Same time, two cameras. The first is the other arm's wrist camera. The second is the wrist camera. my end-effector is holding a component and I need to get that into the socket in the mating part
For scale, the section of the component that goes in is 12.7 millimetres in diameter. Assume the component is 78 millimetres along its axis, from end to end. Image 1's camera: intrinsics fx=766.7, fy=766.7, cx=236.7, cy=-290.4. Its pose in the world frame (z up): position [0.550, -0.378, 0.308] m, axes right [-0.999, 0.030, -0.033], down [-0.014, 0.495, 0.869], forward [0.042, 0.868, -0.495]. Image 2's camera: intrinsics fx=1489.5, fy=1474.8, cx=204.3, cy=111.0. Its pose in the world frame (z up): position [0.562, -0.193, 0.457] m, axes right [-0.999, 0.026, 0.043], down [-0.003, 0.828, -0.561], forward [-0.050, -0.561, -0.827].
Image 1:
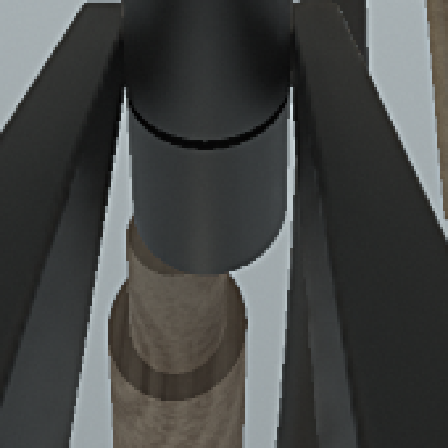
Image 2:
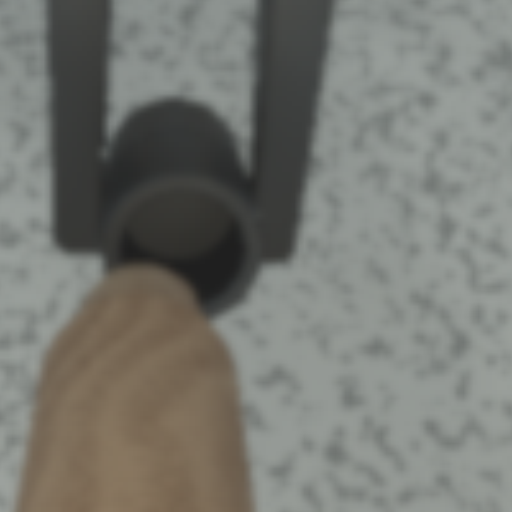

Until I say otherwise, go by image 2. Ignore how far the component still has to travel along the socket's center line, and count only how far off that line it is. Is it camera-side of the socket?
No.
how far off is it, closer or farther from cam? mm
farther, 4 mm
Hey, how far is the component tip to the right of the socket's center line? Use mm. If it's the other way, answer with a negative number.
-5
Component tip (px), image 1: (176, 227)
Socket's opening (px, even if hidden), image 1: (210, 200)
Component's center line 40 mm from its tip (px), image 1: (179, 433)
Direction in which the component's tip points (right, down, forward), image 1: [0.02, -0.95, -0.31]
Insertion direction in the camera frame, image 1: [0.00, -0.95, -0.31]
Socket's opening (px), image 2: (182, 251)
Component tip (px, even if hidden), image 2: (140, 320)
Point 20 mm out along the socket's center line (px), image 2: (189, 319)
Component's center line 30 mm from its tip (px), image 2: (136, 454)
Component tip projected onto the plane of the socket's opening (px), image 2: (139, 286)
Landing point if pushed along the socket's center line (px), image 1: (174, 167)
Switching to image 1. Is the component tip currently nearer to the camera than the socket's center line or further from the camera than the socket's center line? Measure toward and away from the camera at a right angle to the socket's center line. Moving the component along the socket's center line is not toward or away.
Further
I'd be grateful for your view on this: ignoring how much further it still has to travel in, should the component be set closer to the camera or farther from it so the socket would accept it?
closer
